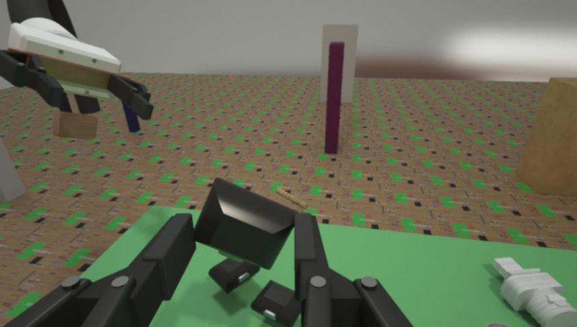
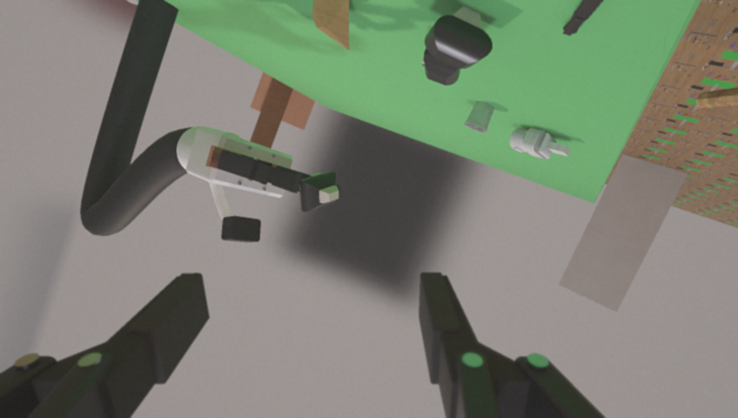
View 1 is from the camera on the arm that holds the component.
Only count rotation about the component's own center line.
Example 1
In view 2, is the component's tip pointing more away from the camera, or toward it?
toward
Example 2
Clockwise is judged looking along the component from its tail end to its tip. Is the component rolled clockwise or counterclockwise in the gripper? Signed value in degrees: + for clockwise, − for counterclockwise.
26
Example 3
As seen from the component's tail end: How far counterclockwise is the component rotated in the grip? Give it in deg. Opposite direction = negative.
-26
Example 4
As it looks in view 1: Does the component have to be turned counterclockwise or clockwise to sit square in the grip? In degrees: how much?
counterclockwise, 26°
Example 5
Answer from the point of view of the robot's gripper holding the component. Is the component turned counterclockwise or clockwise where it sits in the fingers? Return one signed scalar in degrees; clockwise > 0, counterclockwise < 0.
26
